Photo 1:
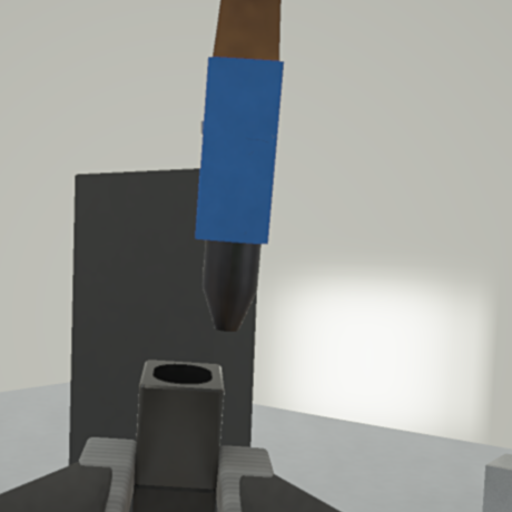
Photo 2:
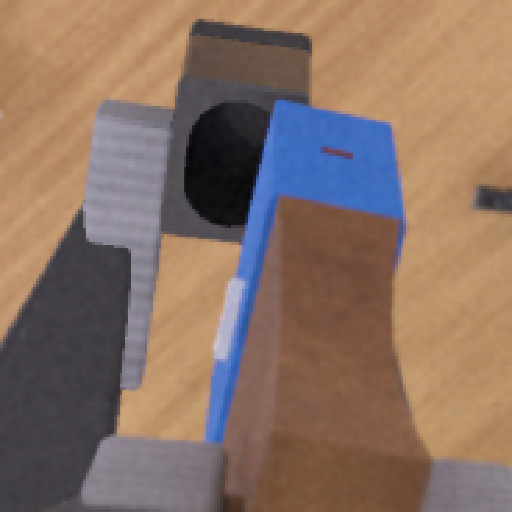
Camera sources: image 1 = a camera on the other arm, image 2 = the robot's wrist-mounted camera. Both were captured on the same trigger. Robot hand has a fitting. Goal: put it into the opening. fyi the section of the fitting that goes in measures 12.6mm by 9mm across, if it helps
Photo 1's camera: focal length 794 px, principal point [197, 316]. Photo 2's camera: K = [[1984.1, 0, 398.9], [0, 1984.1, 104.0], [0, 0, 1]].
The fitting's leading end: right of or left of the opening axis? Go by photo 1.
Right

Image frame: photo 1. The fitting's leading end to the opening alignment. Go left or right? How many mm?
7 mm left

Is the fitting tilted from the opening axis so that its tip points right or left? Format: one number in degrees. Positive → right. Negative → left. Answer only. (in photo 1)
0
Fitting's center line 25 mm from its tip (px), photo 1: [239, 175]
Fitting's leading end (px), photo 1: [226, 328]
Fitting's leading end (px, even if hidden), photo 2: [300, 201]
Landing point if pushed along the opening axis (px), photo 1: [223, 376]
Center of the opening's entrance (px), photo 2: [234, 164]

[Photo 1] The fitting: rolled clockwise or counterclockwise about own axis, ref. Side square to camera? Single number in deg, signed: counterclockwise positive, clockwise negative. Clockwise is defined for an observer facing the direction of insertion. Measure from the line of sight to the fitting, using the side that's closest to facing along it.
-1
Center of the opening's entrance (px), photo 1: [182, 373]
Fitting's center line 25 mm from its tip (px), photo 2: [299, 297]
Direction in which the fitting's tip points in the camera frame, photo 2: [-0.05, -0.28, 0.96]
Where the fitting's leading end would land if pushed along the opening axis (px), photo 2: [300, 174]

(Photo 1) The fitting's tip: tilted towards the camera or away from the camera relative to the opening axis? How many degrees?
0°
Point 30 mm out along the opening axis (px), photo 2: [221, 273]
